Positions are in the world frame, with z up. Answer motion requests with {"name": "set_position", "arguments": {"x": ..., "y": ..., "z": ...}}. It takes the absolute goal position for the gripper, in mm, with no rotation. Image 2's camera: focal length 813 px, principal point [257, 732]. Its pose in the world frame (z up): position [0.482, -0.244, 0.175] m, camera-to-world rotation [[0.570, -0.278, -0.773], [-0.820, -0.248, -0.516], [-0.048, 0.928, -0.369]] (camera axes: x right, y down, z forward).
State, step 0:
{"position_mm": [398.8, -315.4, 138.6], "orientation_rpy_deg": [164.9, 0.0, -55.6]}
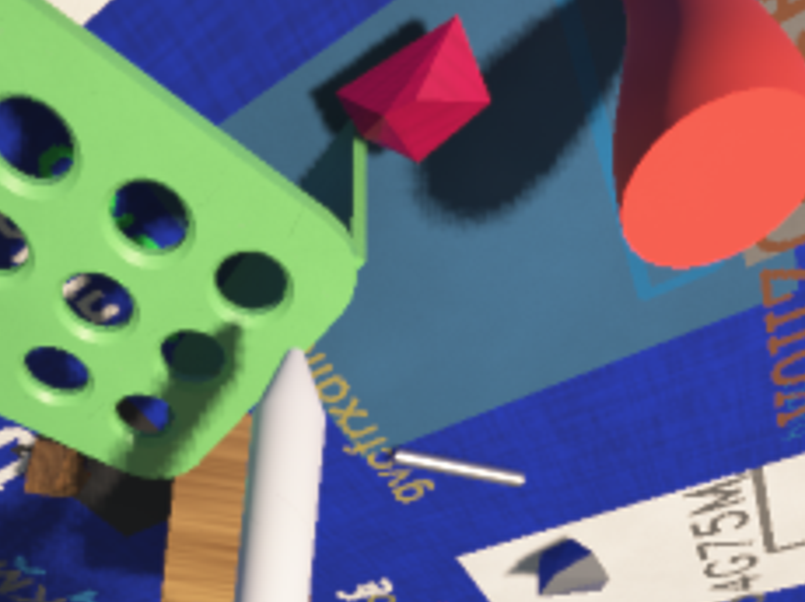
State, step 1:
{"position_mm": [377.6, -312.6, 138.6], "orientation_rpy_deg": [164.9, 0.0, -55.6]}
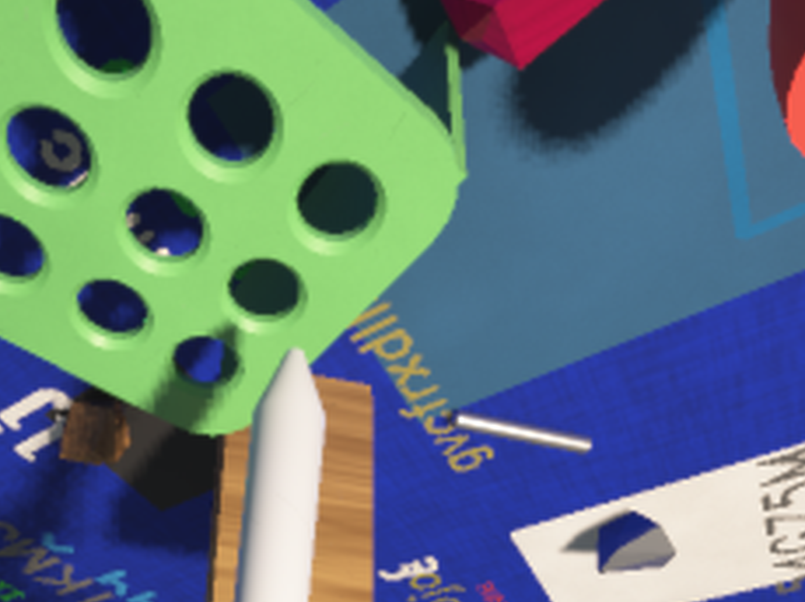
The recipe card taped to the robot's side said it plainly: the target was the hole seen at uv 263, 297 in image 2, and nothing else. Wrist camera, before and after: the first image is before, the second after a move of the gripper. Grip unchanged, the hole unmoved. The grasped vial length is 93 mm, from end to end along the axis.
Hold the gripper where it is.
{"name": "set_position", "arguments": {"x": 377.6, "y": -312.6, "z": 138.6}}
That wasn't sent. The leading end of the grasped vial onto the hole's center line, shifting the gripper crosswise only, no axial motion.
{"name": "set_position", "arguments": {"x": 367.0, "y": -312.4, "z": 138.6}}
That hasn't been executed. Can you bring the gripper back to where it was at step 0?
{"name": "set_position", "arguments": {"x": 398.8, "y": -315.4, "z": 138.6}}
